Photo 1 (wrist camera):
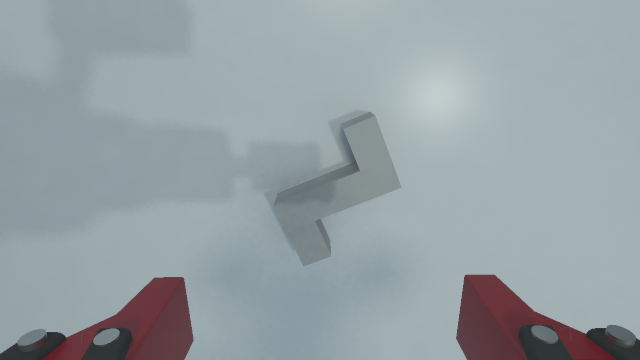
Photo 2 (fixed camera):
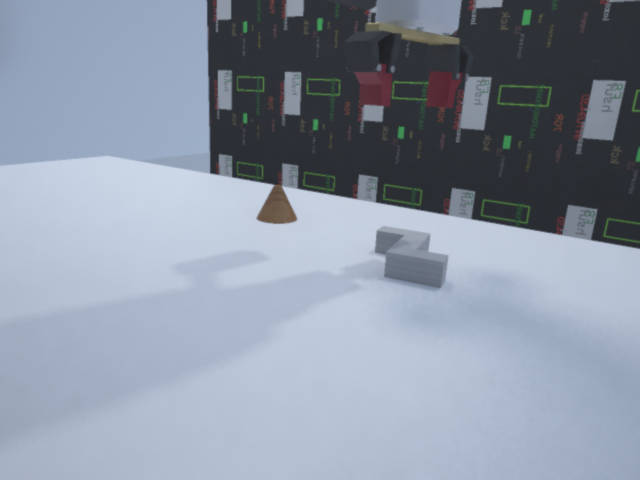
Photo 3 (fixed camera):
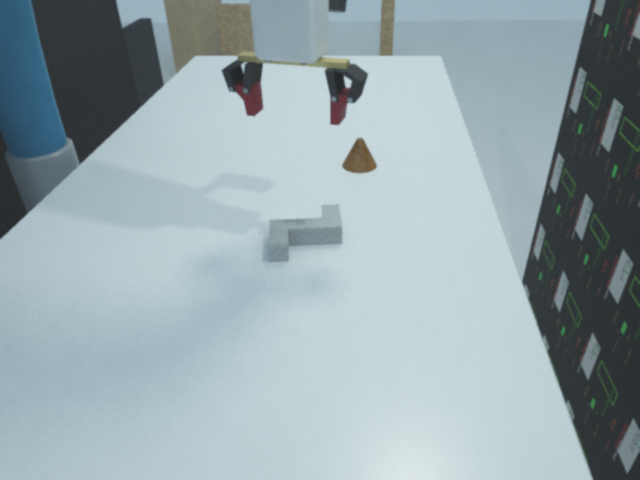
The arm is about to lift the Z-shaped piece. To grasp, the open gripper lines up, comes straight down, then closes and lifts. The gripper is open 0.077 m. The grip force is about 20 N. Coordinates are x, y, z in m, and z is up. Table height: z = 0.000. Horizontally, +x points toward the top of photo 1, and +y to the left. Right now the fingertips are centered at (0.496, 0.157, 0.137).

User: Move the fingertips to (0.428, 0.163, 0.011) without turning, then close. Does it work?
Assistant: No

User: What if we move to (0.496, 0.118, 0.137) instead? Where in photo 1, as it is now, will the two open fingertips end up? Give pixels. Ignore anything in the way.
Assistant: (327, 310) and (600, 308)

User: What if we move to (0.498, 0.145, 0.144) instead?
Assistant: (225, 324) and (520, 322)

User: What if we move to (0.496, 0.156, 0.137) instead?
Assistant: (192, 310) and (463, 308)

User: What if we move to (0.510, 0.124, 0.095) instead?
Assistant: (308, 210) and (506, 208)
